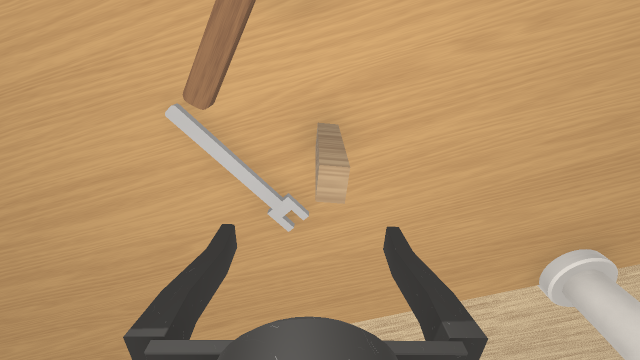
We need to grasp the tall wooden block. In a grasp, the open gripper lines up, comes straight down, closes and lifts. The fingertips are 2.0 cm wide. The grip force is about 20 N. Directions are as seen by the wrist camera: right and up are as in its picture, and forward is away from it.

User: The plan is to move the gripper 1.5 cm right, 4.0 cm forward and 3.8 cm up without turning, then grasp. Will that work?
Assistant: Yes

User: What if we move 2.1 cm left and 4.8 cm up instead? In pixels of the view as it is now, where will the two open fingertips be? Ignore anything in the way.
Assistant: [204, 165] and [353, 169]

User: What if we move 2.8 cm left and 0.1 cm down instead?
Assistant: [195, 237] and [344, 239]

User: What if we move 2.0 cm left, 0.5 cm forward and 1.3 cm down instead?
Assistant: [209, 253] and [355, 255]

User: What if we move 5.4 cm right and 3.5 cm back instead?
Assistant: [314, 248] and [494, 251]

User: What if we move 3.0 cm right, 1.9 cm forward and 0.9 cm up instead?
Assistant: [283, 218] and [418, 221]

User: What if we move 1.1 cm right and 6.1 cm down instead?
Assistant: [251, 325] and [400, 326]

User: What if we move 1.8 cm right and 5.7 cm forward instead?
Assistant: [274, 223] and [390, 225]

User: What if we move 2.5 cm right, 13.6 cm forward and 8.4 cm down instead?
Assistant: [291, 285] and [379, 286]
